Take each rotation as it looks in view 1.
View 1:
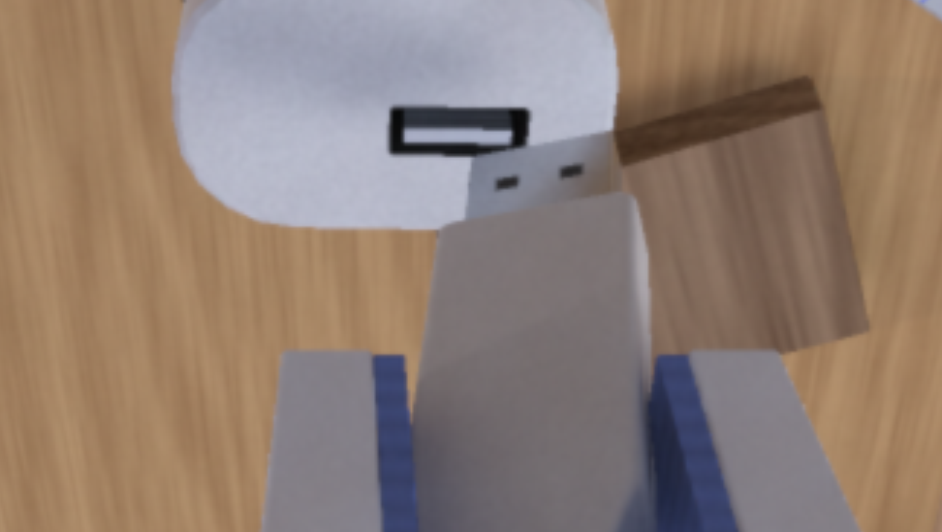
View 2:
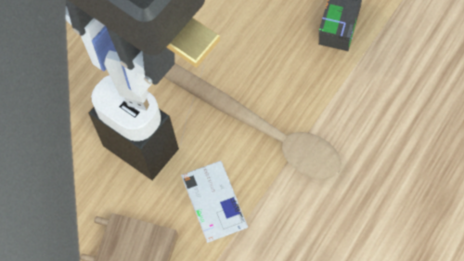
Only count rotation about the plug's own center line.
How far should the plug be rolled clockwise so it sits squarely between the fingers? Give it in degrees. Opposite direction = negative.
17
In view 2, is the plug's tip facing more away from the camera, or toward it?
Away
